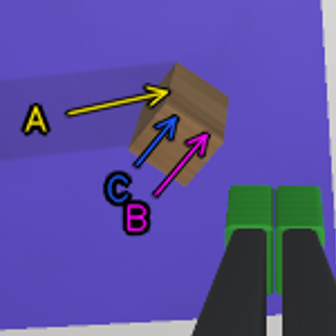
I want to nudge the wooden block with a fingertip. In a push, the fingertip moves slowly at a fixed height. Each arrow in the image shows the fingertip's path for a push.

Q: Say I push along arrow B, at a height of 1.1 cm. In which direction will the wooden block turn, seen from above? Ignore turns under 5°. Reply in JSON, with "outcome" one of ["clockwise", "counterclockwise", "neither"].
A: {"outcome": "counterclockwise"}
